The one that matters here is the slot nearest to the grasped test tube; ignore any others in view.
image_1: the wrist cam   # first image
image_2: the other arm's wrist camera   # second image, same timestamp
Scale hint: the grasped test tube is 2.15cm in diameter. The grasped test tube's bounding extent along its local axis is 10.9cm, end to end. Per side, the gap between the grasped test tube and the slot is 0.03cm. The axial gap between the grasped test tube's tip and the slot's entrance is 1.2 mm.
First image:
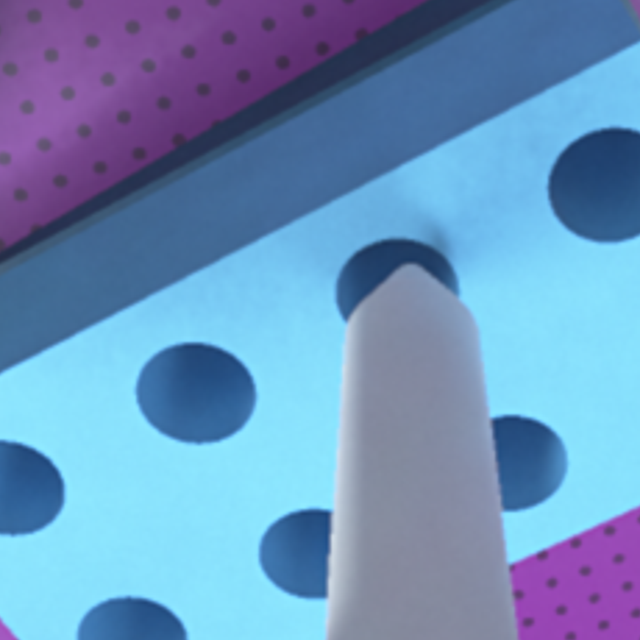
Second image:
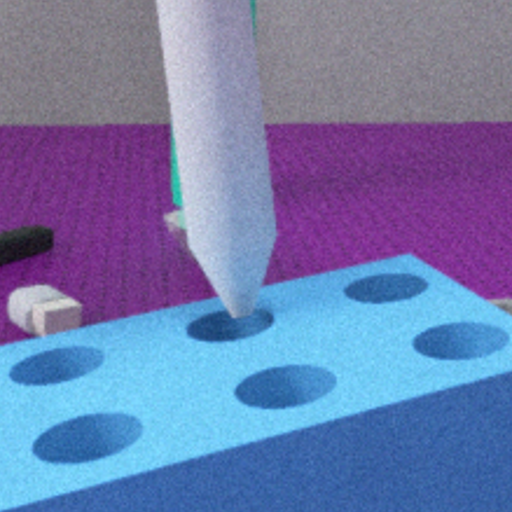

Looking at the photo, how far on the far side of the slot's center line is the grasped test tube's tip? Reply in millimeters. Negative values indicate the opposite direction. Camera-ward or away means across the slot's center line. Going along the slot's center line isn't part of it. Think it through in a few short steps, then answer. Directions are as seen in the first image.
The first image: tip at x=410, y=277, slot at x=397, y=293
The second image: tip at x=242, y=313, slot at x=230, y=324
Let g be the gap along the axis, d the offset away from the first image's camera, and s the offset to the right in the first image
s ≈ 2.3 mm
In the first image it looks -2.6 mm out along the axis: 0.52 g + 0.85 d - 0.01 s = -2.6
In the second image it looks 2.2 mm out along the axis: 0.93 g - 0.34 d - 0.09 s = 2.2
Solving: g = 1.2 mm, d = -3.8 mm
Answer: -3.8

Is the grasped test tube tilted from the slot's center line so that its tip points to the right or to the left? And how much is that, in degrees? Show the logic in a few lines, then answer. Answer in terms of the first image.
Tip at x=410, y=277
50 mm back along its center line: x=416, y=474
If it were straight, that would be at x=416, y=474
The difference has a component of 0.0 px to the right
At about 7.49 px/mm, that's 0.0 / 7.49 = 0.0 mm
Its back end leans asin(0.0 / 50) = 0° that way
Answer: 0 deg

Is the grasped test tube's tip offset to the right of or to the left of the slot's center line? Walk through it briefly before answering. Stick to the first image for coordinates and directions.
Tip at x=410, y=277, slot at x=397, y=293
Gap along the axis ≈ 1.2 mm
Pushed straight in, it lands at x=410, y=274
Its miss has a component of 13.3 px to the right
Scale that way ≈ 5.71 px/mm
Offset = 13.3 / 5.71 = 2.3 mm
Answer: Right
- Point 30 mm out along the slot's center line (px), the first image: x=398, y=399
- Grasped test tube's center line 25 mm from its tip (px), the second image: x=230, y=217
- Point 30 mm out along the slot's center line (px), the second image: x=215, y=207
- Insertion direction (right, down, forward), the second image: [0.09, 0.97, 0.22]
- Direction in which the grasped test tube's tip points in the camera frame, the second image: [0.09, 0.97, 0.22]
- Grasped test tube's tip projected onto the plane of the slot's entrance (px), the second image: x=242, y=318
